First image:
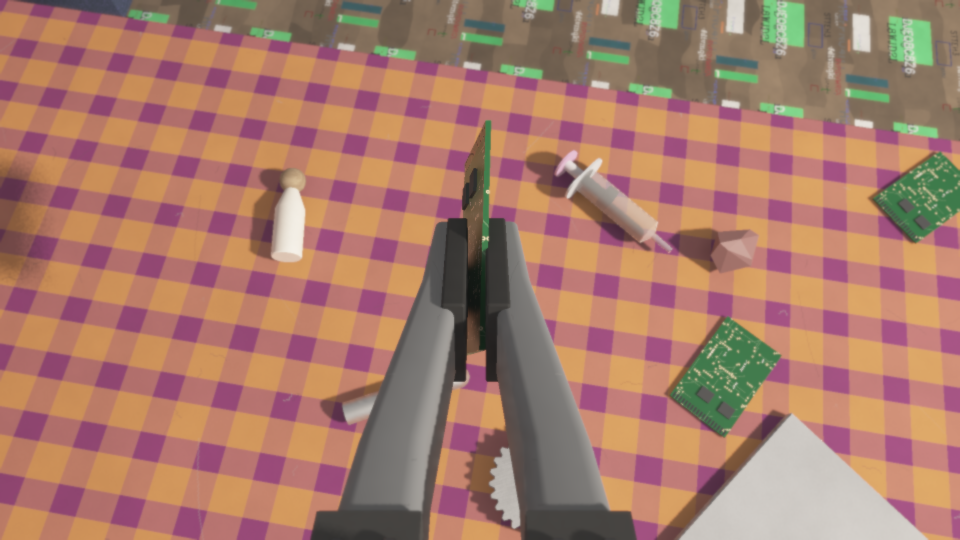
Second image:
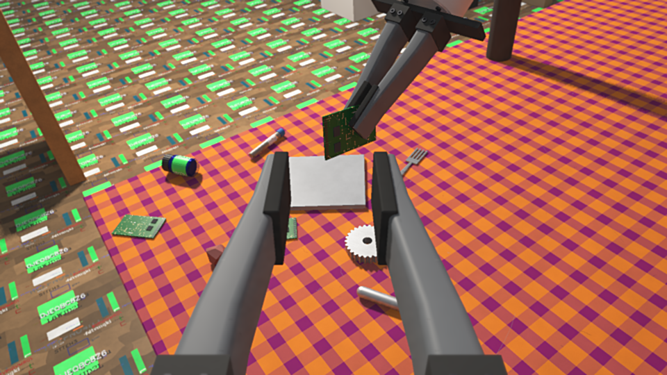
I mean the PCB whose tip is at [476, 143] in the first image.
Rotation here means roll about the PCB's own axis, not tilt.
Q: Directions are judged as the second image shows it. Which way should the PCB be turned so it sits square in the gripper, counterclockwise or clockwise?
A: clockwise
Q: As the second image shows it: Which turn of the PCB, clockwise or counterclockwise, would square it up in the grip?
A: clockwise
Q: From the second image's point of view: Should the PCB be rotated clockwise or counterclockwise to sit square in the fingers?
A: clockwise
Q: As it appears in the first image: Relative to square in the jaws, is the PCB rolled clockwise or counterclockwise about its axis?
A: clockwise
